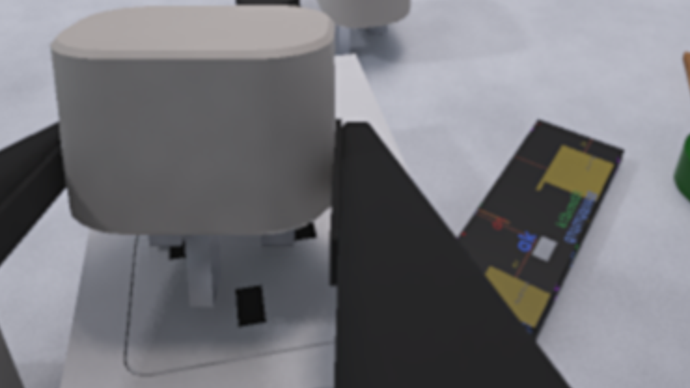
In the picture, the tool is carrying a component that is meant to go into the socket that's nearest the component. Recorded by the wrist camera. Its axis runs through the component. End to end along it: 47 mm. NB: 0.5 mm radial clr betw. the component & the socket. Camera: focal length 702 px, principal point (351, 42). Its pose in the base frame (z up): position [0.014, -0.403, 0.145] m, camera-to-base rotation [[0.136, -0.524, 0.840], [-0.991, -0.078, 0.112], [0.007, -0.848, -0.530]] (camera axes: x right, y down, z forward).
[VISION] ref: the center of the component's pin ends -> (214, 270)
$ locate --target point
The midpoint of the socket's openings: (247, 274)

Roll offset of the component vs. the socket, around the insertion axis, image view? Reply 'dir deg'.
cw 12

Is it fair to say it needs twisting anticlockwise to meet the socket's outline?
Yes

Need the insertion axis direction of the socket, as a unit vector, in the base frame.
[-0.08, -0.03, -1.00]

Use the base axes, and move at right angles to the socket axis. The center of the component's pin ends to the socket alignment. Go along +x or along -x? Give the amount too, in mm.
2 mm +x

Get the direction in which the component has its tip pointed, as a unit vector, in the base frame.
[-0.28, -0.05, -0.96]

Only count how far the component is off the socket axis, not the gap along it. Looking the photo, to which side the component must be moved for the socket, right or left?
Right

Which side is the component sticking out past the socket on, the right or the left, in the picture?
left

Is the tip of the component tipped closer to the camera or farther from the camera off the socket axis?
Closer

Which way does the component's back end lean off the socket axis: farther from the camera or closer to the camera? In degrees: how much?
11° farther
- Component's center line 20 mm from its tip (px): (208, 171)
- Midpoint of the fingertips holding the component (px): (214, 136)
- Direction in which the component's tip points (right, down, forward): [0.00, 0.96, 0.26]
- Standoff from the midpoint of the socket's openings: 3 mm
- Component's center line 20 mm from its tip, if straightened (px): (202, 183)
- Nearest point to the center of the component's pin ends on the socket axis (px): (246, 264)
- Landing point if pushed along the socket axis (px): (215, 279)
